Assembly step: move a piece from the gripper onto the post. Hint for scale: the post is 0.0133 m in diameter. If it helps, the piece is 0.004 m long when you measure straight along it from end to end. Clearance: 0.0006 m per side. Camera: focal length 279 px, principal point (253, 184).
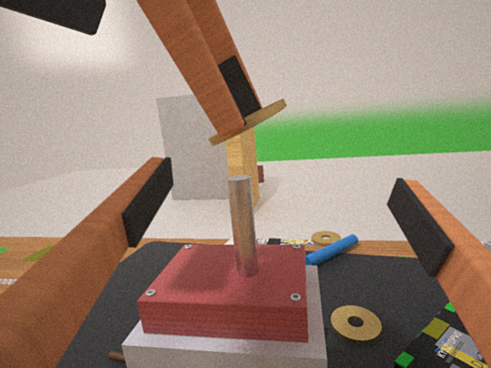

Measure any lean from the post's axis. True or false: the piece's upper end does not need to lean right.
false
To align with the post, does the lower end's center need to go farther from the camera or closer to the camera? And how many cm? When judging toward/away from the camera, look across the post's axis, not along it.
Hard to tell from this view: probably between 0.90 cm closer and 0.10 cm farther. A closer look or another angle would help.
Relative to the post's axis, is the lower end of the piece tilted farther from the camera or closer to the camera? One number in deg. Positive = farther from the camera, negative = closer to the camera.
0
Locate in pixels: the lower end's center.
(248, 125)
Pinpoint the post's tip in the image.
(238, 177)
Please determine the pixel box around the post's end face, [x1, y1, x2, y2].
[226, 174, 250, 180]
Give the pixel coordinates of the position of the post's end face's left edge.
(226, 178)
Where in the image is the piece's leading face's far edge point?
(247, 123)
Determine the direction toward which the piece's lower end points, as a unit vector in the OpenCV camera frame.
[0.46, 0.85, 0.25]
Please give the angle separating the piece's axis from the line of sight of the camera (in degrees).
87 degrees
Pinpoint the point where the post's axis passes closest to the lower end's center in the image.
(233, 127)
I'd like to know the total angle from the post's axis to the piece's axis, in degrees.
23 degrees
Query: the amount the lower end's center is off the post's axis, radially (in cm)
0.83 cm
